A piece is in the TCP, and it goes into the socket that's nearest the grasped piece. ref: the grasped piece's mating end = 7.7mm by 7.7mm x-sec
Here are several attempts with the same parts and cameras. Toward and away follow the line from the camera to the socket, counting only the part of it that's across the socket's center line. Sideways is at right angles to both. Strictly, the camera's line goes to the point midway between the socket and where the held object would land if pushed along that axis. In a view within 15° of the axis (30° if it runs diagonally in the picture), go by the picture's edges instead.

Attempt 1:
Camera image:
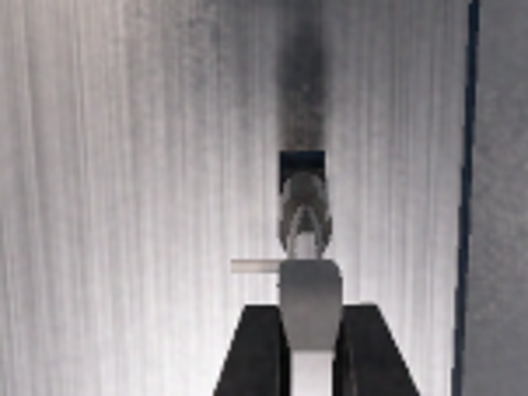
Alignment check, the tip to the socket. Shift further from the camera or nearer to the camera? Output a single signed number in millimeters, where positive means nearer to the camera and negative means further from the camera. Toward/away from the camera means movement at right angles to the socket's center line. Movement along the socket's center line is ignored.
0.0
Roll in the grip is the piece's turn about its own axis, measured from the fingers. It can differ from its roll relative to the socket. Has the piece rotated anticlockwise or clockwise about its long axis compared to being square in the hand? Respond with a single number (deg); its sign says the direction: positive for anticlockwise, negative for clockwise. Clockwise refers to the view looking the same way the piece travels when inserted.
0
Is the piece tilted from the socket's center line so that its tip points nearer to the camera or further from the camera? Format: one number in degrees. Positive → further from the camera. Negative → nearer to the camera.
0
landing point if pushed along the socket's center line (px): (302, 173)
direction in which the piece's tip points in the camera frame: [0.00, -0.36, 0.93]

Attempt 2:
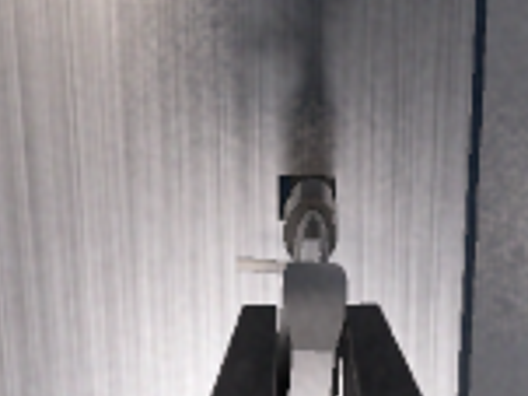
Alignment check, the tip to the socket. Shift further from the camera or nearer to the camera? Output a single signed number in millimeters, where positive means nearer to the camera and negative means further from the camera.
-0.4
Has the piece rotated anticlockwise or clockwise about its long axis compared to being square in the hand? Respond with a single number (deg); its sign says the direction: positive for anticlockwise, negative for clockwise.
-5
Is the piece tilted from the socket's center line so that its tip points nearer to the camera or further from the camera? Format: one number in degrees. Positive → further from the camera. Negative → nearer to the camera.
1
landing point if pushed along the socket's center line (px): (310, 195)
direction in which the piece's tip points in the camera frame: [0.02, -0.34, 0.94]

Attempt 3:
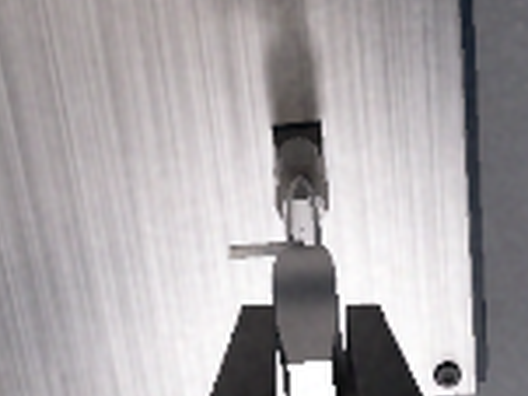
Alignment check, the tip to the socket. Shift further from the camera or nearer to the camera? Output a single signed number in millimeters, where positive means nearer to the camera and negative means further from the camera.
0.2
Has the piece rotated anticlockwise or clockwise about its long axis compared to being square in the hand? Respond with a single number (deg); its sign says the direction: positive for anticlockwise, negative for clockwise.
6
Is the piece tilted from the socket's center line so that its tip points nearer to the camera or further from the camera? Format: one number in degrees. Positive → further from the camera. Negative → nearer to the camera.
0
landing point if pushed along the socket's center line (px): (298, 146)
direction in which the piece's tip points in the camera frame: [-0.01, -0.46, 0.89]

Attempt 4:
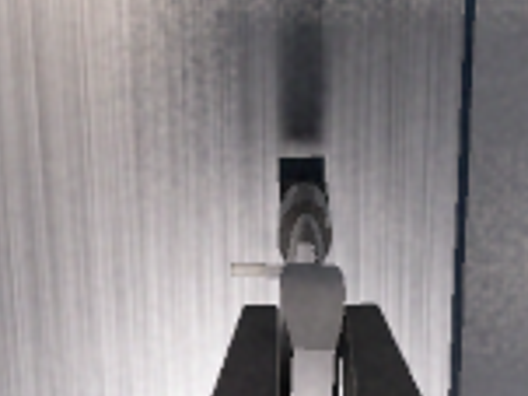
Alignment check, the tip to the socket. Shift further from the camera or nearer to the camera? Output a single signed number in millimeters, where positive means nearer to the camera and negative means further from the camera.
-0.1
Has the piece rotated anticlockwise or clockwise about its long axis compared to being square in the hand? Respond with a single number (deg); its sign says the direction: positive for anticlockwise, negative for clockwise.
-3
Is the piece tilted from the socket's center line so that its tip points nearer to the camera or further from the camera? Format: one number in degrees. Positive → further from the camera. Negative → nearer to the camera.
0
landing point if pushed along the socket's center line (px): (301, 178)
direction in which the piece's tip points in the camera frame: [0.00, -0.33, 0.94]

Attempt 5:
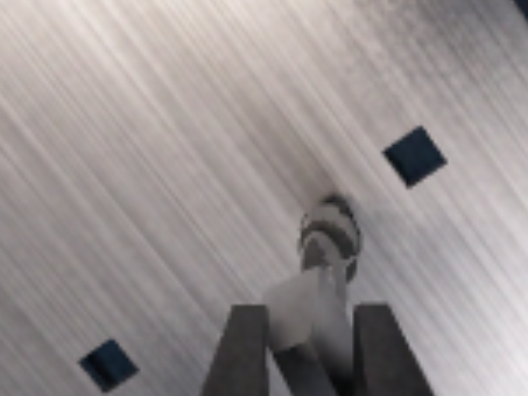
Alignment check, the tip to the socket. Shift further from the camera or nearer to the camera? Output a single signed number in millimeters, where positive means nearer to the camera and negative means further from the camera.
8.6
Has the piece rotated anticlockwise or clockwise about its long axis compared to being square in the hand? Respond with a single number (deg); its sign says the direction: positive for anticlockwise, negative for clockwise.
25
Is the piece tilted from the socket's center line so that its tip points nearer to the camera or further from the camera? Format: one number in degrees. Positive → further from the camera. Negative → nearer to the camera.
4
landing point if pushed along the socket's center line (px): (333, 215)
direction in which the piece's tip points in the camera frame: [0.08, -0.27, 0.96]

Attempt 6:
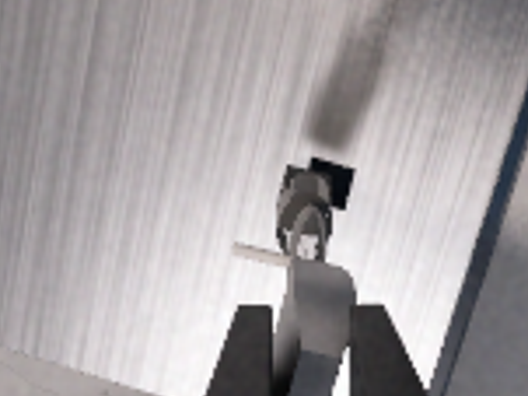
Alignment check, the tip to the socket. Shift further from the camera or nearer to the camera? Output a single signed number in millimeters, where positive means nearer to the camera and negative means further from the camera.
-1.5
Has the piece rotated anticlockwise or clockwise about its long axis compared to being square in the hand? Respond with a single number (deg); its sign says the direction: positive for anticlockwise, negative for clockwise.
-15
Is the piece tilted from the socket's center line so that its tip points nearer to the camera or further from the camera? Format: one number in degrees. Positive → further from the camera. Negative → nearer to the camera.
7
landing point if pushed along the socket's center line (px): (314, 168)
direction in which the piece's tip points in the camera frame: [0.00, -0.36, 0.93]
